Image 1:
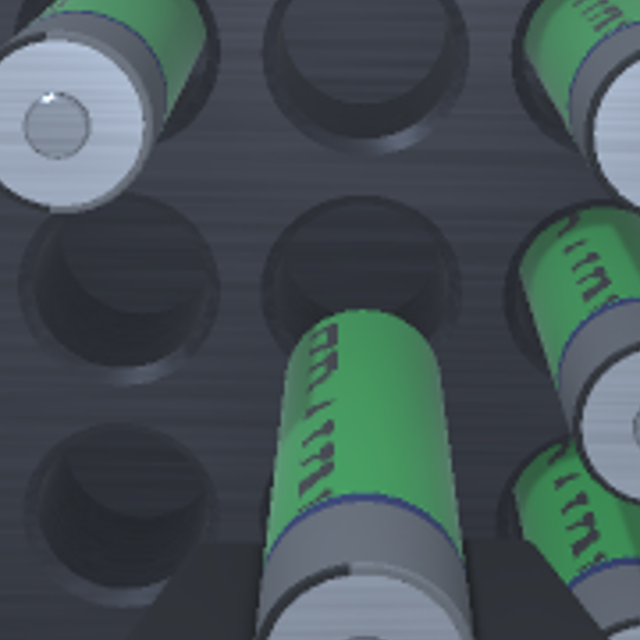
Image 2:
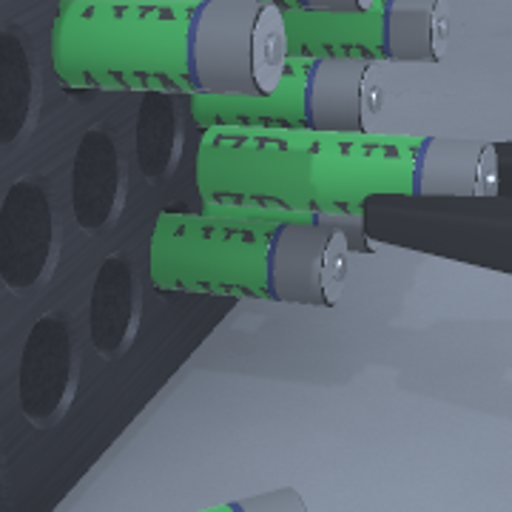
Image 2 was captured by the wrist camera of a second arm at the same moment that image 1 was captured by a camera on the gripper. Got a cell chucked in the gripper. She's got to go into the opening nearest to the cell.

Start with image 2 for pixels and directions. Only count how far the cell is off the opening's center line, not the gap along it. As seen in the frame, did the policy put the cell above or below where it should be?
Below
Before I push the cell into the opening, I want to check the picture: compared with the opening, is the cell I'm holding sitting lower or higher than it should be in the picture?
lower
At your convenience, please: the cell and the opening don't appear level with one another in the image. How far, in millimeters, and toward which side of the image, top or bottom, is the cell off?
Toward the bottom, 5.1 mm
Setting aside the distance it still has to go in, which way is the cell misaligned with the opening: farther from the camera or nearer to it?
Farther
